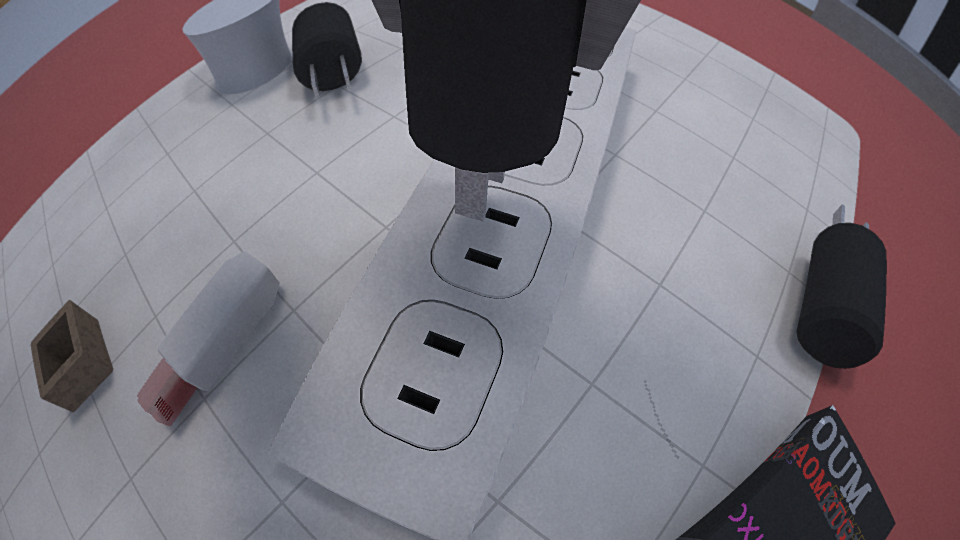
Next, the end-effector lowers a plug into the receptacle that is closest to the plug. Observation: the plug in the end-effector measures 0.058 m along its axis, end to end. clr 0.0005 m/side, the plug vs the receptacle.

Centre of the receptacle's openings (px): [492, 237]
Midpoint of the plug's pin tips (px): [480, 196]
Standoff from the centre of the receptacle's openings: 10.5 mm
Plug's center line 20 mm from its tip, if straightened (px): [480, 127]
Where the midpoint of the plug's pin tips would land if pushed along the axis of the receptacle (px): [480, 225]
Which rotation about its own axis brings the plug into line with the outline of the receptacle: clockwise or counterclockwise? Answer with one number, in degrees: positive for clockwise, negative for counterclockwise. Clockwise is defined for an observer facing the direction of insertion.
1
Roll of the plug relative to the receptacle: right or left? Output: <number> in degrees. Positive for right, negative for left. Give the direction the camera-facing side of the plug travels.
1
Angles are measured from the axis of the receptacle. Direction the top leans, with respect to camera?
Away from the camera.
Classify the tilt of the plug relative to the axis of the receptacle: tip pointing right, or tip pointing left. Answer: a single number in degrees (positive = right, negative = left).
-2
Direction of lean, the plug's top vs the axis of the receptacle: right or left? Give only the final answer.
Right
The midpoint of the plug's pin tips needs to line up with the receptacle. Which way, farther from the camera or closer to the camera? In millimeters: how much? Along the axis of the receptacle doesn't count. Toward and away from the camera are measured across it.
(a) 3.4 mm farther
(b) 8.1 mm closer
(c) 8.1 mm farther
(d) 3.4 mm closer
d
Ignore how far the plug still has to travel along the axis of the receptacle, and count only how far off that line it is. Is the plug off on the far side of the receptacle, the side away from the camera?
Yes
